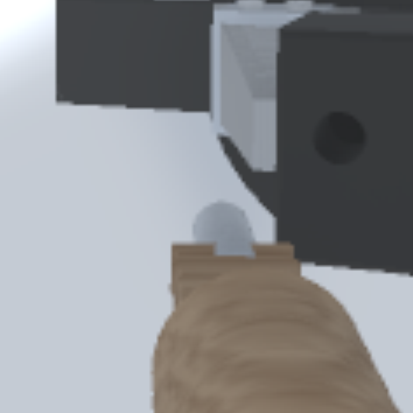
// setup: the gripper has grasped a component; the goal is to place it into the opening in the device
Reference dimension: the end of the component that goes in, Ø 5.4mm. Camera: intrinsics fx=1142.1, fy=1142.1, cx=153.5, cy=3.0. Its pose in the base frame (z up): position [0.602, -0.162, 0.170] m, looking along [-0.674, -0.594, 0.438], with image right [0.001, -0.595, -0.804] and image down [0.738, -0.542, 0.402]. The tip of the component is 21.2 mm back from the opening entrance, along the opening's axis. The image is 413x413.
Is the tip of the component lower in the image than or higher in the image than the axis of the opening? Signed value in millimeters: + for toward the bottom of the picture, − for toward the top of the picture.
4.9
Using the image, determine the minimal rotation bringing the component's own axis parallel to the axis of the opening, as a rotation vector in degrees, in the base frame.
[13, -11, 9]
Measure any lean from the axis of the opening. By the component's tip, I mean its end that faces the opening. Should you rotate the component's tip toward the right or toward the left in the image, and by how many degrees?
Toward the right, 19°
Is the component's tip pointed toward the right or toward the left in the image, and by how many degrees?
Toward the left, 19°
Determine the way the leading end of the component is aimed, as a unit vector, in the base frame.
[-0.75, -0.52, 0.41]
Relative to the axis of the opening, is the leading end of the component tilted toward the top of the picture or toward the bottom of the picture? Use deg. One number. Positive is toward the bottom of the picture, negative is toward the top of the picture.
-1
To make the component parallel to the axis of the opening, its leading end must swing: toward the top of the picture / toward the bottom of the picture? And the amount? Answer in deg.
1° down
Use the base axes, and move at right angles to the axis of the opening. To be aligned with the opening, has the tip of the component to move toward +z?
no
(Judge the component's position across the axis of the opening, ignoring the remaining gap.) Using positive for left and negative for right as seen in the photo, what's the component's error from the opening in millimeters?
+7.8 mm
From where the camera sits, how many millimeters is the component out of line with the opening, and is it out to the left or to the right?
7.8 mm, to the left
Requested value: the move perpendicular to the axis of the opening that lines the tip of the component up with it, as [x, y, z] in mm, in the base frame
[-1.5, -0.2, -9.1]
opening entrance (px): [339, 138]
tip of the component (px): [221, 229]
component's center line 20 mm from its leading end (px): [242, 307]
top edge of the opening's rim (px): [339, 112]
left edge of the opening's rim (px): [312, 136]
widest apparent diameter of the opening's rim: 54 px
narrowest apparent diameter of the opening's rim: 51 px
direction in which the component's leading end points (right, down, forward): [-0.02, -0.10, 0.99]
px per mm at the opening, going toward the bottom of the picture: 9.0
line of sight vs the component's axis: 18°
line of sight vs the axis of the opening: 14°
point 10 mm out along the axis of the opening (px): [324, 158]
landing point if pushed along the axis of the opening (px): [268, 177]
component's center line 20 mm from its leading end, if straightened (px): [157, 299]
